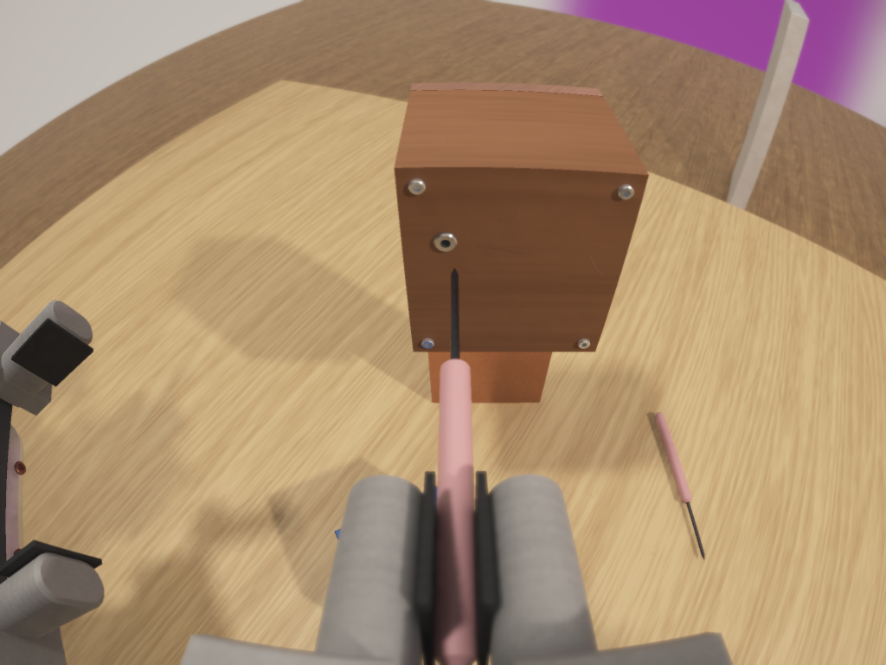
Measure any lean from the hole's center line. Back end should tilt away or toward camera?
away

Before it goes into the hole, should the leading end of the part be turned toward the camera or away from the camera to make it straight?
toward

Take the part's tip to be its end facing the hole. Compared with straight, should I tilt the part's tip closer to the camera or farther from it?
Closer to the camera.

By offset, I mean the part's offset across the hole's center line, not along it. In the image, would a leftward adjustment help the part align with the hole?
Yes

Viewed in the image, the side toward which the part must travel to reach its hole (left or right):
Left

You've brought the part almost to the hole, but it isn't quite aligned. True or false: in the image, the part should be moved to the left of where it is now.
True
